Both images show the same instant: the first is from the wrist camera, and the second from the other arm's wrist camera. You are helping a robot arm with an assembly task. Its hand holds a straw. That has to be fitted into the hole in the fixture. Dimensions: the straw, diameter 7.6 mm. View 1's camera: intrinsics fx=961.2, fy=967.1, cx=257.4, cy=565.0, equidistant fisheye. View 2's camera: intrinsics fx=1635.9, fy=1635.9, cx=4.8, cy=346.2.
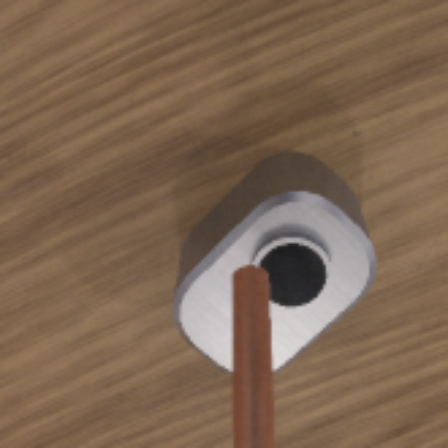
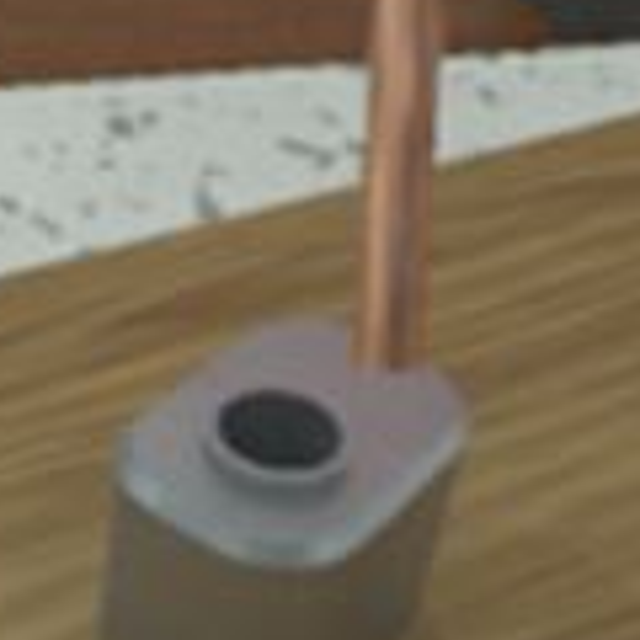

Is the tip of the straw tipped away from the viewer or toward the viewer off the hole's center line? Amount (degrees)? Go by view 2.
23° toward
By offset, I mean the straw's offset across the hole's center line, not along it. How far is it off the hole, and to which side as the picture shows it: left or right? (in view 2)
10.2 mm to the right
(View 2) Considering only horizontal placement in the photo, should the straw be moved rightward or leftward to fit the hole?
It should be moved leftward.
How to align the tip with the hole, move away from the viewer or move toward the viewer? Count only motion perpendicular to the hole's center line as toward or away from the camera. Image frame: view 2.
away
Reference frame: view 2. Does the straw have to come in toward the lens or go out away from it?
out
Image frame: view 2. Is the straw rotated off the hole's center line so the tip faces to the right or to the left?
right
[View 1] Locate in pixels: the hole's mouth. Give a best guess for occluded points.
(291, 275)
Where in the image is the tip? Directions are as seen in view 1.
(250, 278)
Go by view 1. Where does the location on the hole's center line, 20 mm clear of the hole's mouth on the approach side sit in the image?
(295, 314)
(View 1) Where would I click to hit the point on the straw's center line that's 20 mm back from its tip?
(252, 356)
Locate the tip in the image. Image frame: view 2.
(386, 364)
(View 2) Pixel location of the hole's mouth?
(279, 430)
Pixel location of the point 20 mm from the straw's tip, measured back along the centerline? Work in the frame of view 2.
(397, 183)
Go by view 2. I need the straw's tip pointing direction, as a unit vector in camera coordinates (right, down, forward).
[-0.01, 0.97, 0.23]
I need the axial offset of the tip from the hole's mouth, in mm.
14.4
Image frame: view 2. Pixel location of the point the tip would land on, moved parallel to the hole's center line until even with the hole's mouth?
(363, 461)
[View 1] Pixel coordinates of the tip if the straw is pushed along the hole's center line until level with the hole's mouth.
(250, 251)
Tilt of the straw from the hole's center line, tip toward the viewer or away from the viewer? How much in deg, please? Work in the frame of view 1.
24° toward
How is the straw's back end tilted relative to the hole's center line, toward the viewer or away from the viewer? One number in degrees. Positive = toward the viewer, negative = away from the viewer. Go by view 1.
-24
